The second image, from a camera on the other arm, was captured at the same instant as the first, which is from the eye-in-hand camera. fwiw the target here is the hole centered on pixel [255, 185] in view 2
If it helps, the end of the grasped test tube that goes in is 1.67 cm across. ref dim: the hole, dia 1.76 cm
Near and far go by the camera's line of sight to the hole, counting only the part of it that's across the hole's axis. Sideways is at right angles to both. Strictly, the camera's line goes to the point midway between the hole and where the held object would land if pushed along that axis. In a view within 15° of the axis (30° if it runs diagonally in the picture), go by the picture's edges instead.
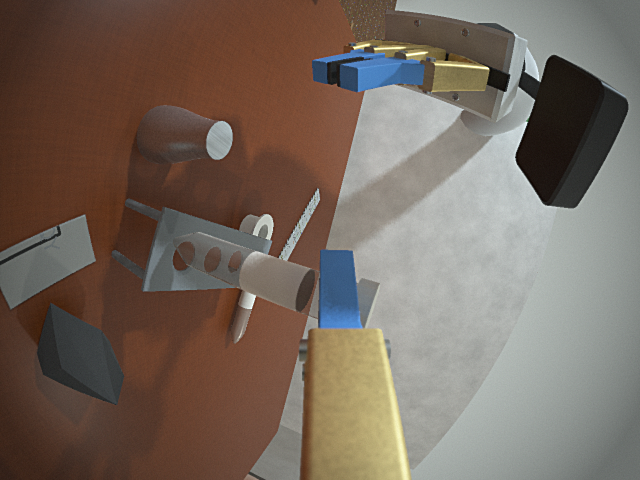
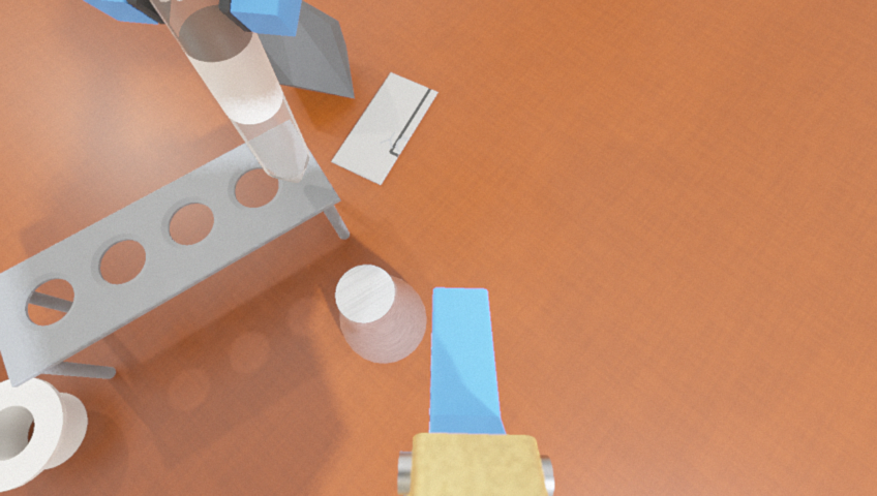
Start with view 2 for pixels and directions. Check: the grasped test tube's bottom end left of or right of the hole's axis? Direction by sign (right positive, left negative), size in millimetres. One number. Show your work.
Tip at [296, 178], hole at [255, 185]
Gap along the axis ≈ 4.1 mm
Pushed straight in, it lands at [299, 183]
Its miss has a component of 37.1 px right
Scale that way ≈ 2.63 px/mm
Offset = 37.1 / 2.63 = 14.1 mm
Answer: 14.1
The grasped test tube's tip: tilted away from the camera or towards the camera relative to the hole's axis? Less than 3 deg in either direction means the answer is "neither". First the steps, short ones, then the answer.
Tip at [296, 178]
50 mm back along its center line: [249, 93]
If it were straight, that would be at [240, 92]
The difference has a component of 6.0 px towards the camera
At about 2.96 px/mm, that's 6.0 / 2.96 = 2.0 mm
Its back end leans asin(2.0 / 50) = 2° that way, so its tip points away from the camera
Answer: neither
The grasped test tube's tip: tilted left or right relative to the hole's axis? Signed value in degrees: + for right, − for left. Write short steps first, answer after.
Tip at [296, 178]
50 mm back along its center line: [249, 93]
If it were straight, that would be at [240, 92]
The difference has a component of 7.1 px right
At about 3.66 px/mm, that's 7.1 / 3.66 = 1.9 mm
Its back end leans asin(1.9 / 50) = 2° that way, so its tip points left
Answer: -2
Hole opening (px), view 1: [185, 257]
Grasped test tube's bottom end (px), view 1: [175, 241]
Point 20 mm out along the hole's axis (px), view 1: [211, 269]
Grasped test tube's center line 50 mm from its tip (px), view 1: [255, 273]
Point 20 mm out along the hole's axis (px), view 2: [232, 159]
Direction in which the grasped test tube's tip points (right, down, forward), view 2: [-0.03, 0.32, 0.95]
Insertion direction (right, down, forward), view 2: [0.03, 0.33, 0.94]
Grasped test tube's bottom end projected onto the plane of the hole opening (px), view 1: [170, 238]
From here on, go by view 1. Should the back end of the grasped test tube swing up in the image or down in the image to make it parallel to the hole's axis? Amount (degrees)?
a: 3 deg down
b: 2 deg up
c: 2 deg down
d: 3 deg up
c
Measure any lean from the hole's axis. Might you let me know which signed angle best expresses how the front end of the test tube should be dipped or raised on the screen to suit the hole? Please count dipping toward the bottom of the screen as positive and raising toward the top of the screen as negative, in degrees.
-2°
